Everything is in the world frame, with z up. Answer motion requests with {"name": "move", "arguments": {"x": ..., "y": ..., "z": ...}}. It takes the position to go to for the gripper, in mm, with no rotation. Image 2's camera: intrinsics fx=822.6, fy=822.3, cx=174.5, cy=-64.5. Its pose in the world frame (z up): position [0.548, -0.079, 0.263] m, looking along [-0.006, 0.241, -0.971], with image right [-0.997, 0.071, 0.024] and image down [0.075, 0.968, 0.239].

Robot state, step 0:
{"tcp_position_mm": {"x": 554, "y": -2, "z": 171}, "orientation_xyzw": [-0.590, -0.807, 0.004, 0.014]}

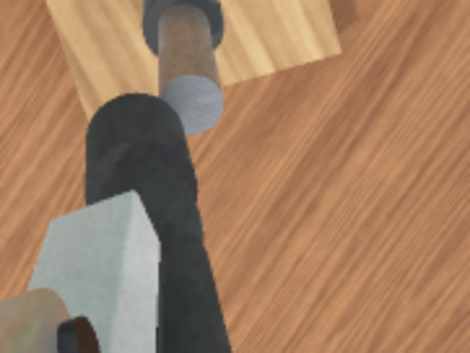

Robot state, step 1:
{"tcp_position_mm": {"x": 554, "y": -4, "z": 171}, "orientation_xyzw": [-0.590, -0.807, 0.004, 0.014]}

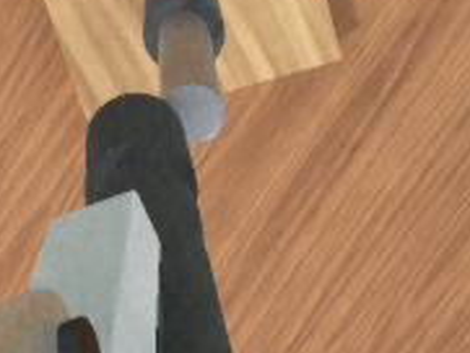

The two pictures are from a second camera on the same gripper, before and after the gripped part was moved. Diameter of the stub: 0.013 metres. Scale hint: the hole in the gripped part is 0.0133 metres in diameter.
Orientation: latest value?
[-0.590, -0.807, 0.004, 0.014]

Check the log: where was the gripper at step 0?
{"x": 554, "y": -2, "z": 171}

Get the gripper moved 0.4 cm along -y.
{"name": "move", "arguments": {"x": 554, "y": -8, "z": 171}}

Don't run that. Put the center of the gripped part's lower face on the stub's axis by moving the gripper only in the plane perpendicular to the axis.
{"name": "move", "arguments": {"x": 542, "y": -8, "z": 171}}
